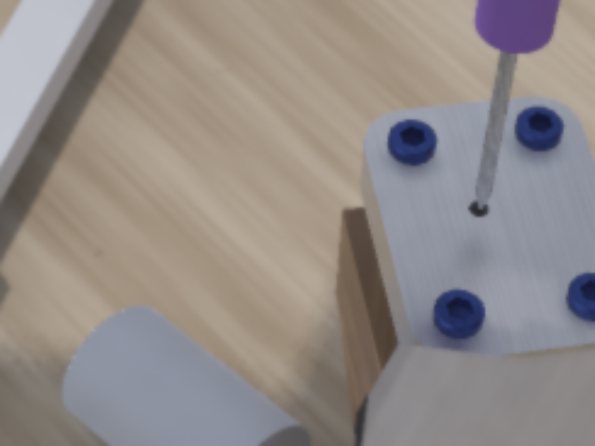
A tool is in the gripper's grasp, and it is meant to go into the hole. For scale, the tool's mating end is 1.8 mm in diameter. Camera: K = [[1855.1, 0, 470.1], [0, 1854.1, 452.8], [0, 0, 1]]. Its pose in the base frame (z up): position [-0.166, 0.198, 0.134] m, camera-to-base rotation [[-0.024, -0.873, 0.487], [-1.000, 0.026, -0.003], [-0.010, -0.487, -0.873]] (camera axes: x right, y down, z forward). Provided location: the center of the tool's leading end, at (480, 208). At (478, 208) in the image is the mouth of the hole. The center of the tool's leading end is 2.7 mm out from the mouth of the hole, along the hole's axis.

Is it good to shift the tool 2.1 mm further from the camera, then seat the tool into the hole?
Yes. It's already straight, so go ahead.

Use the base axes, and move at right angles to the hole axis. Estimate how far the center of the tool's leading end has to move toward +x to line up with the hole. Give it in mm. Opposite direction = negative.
2.1

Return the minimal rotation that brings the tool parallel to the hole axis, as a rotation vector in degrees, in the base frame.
[0, -2, 0]

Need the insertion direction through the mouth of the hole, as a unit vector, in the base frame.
[-0.02, 0.12, -0.99]

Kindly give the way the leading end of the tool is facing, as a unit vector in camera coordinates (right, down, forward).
[-0.11, 0.54, 0.84]

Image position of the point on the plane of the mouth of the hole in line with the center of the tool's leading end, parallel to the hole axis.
(477, 223)

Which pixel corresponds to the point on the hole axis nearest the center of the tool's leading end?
(481, 193)

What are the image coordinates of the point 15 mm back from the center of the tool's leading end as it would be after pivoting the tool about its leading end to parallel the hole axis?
(496, 119)
